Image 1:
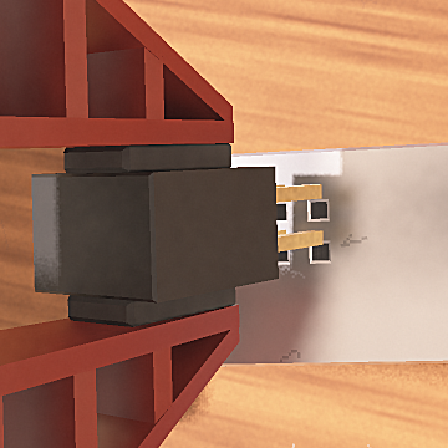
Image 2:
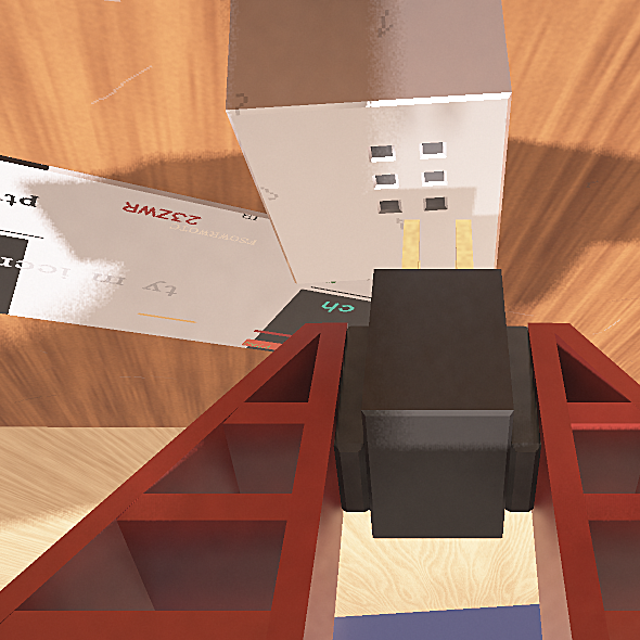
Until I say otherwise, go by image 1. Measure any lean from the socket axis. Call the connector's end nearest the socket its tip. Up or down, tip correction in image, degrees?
Down 4°

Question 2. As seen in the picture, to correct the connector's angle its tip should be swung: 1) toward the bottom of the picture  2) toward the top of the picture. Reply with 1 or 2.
1

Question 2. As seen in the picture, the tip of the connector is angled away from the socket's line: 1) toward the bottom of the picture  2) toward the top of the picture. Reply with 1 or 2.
2

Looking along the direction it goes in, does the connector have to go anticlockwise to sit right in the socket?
Yes

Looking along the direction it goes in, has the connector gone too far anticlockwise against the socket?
No

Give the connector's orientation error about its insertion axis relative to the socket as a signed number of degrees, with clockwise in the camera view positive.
2°

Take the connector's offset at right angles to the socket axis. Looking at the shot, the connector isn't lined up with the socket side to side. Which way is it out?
Right

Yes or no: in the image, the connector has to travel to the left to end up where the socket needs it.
Yes

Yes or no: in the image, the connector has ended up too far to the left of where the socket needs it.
No

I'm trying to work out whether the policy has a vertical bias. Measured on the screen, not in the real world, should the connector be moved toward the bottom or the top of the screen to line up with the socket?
Bottom

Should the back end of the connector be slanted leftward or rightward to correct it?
It should be slanted rightward.
